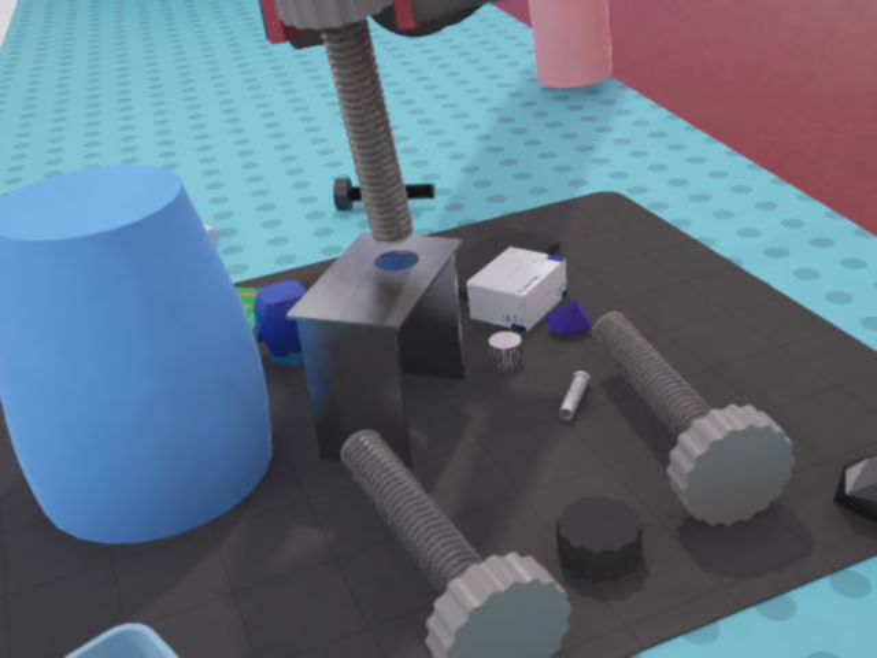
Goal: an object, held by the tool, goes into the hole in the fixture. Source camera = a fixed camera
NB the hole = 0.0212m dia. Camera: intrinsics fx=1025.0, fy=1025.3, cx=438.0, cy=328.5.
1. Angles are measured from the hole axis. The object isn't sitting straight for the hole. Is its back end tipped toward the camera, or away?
Toward
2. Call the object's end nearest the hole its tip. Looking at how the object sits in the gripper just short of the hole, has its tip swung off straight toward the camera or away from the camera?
Its tip has swung 9° away from the camera.
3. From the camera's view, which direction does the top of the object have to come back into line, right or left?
Right
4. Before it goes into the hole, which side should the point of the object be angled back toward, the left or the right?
It should be angled back toward the left.
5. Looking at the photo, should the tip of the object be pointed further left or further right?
It should be pointed further left.
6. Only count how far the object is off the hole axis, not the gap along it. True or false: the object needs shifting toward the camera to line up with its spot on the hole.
True
